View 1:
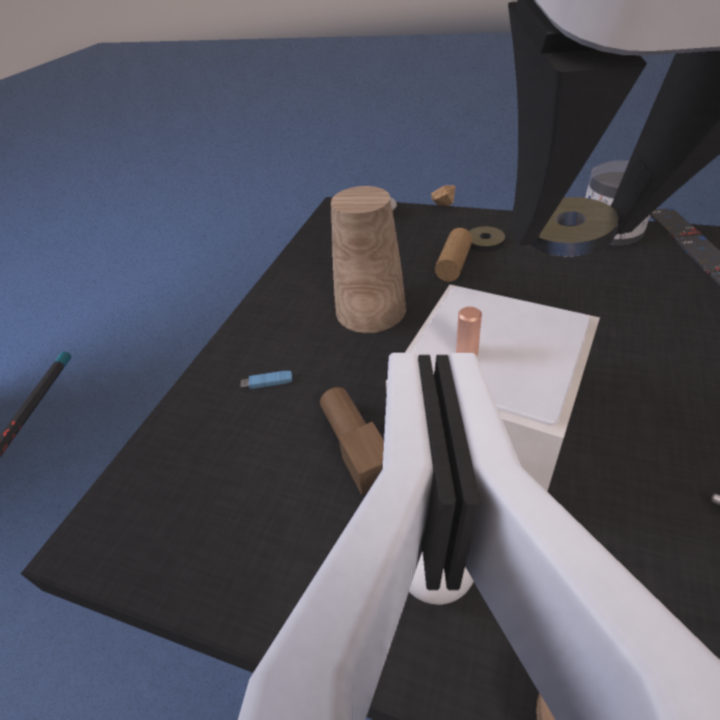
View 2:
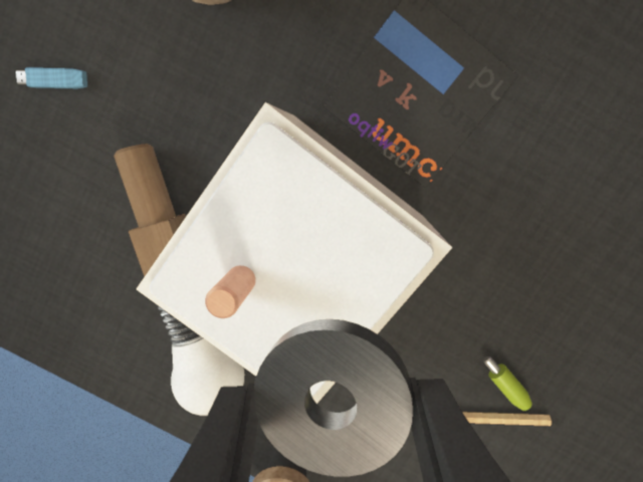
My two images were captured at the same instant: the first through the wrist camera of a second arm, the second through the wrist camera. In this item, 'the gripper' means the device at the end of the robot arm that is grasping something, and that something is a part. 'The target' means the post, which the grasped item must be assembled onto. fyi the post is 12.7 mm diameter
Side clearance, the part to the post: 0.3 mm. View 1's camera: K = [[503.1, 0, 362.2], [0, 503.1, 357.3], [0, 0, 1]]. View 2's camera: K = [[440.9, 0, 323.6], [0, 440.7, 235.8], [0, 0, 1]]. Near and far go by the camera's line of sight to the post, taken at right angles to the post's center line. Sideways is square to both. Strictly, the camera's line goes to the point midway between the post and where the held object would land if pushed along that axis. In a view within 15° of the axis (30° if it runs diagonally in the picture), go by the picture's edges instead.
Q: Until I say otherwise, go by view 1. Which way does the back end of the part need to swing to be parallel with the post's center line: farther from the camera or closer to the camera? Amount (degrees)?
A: 2.8° farther
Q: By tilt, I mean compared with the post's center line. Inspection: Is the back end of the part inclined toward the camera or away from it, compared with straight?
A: The back end is inclined 2.8° toward the camera.
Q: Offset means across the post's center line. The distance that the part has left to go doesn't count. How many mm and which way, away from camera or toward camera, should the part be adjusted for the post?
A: 14 mm toward the camera.
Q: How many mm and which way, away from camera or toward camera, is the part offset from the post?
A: 14 mm away from the camera.
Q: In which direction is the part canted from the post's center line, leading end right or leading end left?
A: Right
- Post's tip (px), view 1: [470, 312]
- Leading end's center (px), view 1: [569, 232]
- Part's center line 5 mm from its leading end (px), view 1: [570, 223]
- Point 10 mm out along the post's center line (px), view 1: [471, 297]
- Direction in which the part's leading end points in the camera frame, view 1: [0.20, 0.70, 0.68]
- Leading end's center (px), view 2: [334, 389]
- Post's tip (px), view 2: [220, 303]
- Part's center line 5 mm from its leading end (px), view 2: [331, 400]
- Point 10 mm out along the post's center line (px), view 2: [212, 313]
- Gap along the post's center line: 44 mm
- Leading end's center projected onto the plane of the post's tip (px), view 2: [340, 323]
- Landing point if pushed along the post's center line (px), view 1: [553, 305]
